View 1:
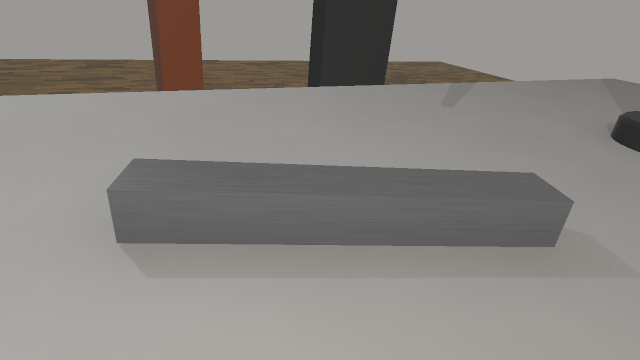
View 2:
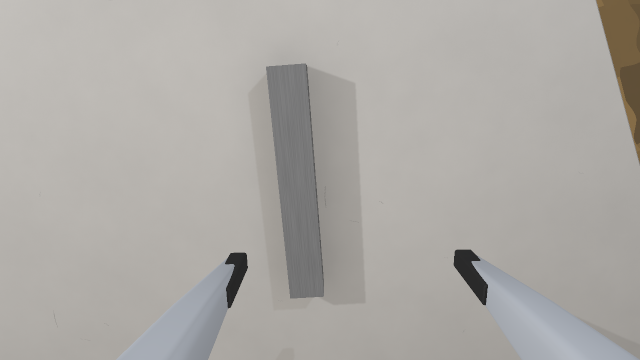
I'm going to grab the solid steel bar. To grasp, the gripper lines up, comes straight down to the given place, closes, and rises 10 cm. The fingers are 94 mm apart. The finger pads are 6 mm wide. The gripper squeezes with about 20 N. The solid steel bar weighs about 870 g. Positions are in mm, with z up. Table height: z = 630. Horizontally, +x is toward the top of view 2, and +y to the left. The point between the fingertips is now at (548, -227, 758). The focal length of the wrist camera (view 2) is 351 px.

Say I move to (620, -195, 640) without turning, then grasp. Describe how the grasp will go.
It swings in the fingers, since they grip too far from its center of mass.

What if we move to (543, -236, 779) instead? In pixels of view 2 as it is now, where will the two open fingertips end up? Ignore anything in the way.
(257, 297) and (491, 294)

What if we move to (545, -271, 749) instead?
(342, 259) and (537, 256)

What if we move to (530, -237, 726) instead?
(278, 264) and (446, 262)

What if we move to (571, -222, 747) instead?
(238, 207) and (437, 203)

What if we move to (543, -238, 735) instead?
(278, 249) and (457, 246)

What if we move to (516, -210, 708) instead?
(239, 270) and (391, 268)

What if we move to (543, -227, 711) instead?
(264, 232) and (424, 230)
